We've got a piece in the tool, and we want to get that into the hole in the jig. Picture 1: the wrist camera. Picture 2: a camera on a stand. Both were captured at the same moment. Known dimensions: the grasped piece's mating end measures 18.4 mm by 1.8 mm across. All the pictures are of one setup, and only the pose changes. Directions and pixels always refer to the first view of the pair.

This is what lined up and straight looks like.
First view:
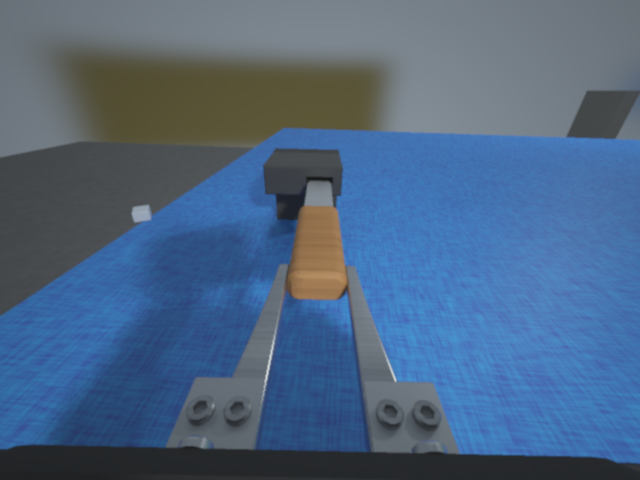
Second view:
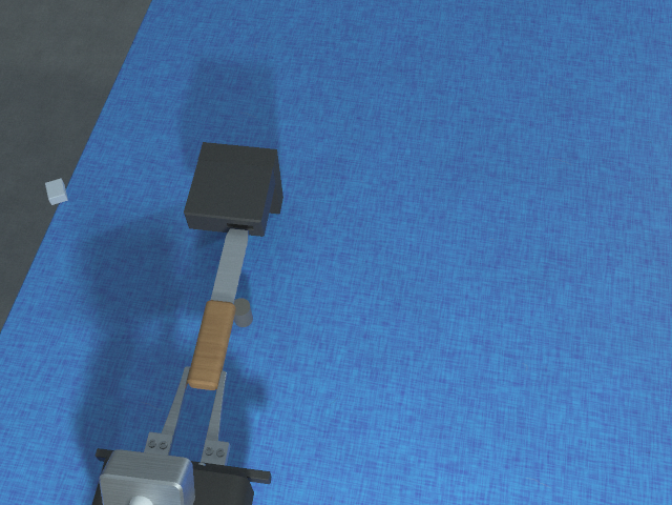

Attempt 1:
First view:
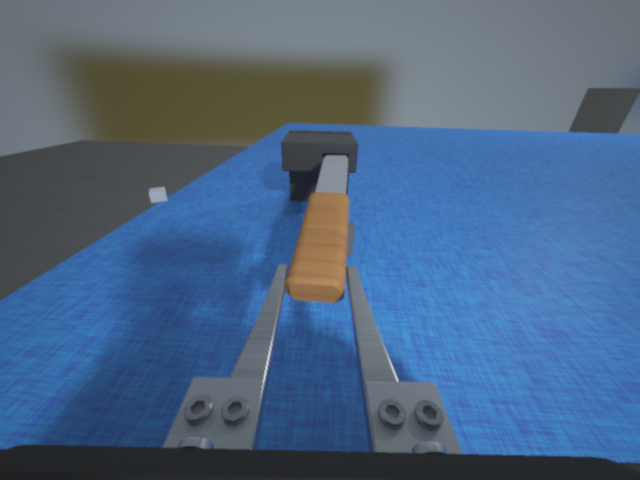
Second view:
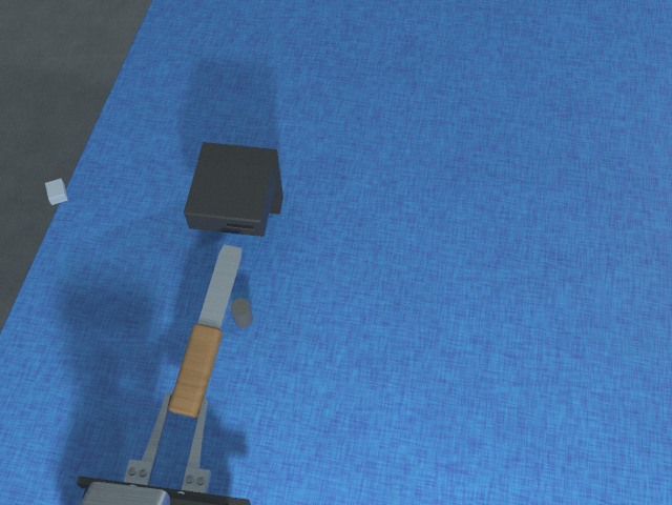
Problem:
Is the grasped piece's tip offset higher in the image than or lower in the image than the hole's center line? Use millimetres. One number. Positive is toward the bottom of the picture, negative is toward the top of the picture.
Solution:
-5.5
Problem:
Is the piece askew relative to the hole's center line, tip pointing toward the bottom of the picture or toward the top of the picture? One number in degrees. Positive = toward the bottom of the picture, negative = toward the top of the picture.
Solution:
-10
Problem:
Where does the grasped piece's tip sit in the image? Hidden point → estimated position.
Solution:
[336, 156]
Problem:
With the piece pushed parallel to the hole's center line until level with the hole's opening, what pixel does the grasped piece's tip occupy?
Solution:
[335, 150]
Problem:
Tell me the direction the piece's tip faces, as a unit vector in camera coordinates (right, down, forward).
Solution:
[0.11, -0.63, 0.77]
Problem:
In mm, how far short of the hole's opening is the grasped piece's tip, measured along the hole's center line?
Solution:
22.5 mm
